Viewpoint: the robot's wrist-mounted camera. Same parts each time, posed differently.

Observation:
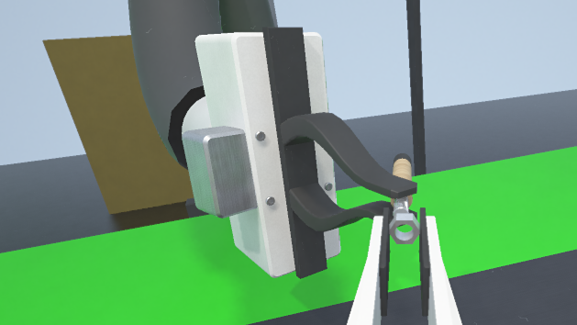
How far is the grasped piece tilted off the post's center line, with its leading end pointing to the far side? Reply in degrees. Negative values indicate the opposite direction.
-8
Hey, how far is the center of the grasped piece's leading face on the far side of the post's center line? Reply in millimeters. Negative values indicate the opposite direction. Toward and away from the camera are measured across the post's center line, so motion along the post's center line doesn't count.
0

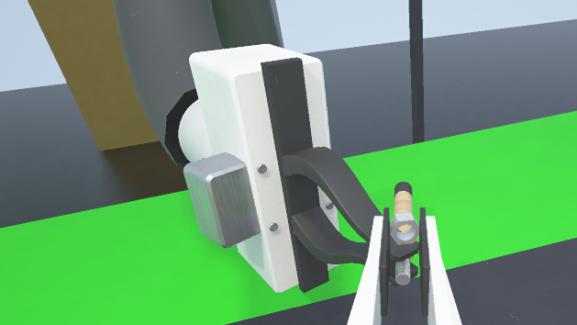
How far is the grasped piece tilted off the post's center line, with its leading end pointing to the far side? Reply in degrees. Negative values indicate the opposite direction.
-1
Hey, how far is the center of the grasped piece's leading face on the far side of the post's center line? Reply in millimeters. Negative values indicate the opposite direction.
-26

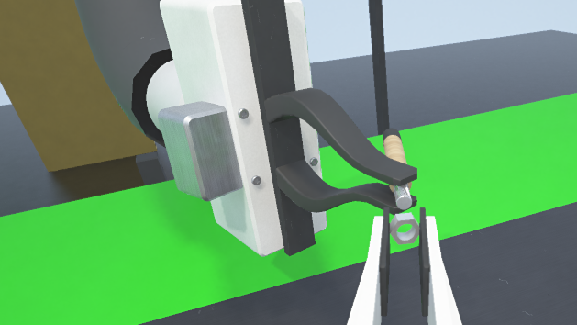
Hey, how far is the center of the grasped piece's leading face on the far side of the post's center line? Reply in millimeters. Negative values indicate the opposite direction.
3

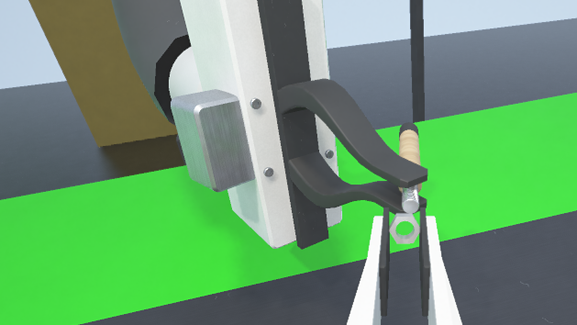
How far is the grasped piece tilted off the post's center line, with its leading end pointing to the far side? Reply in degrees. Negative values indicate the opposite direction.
17
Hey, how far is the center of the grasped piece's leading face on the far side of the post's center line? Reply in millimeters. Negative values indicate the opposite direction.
7

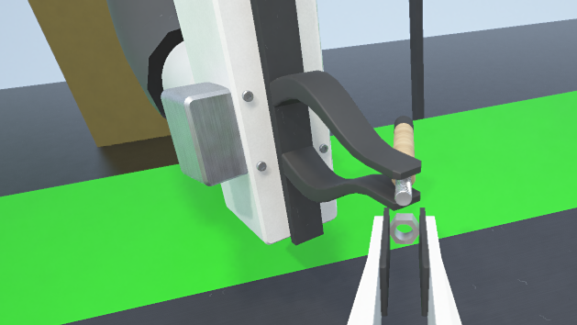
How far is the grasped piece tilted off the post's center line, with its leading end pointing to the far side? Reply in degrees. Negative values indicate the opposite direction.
1
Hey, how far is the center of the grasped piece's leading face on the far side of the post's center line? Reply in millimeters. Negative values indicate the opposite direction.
10

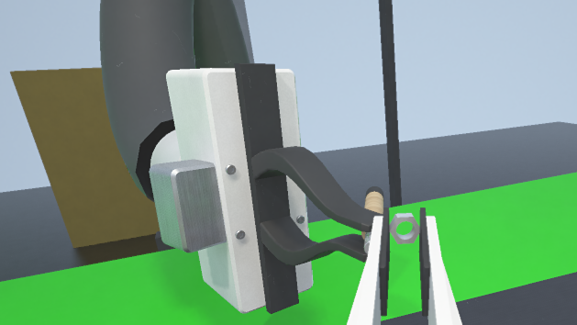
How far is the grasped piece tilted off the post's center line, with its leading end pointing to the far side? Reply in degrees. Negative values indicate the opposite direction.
2
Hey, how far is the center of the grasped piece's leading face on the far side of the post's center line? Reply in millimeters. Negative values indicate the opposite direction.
-9

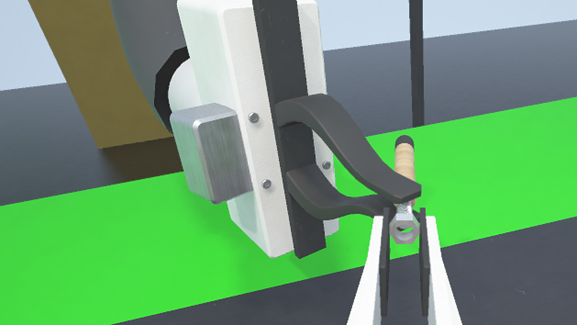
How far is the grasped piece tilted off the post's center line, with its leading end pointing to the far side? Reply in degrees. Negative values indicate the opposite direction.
0
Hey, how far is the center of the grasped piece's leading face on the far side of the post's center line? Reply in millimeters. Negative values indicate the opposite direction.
0
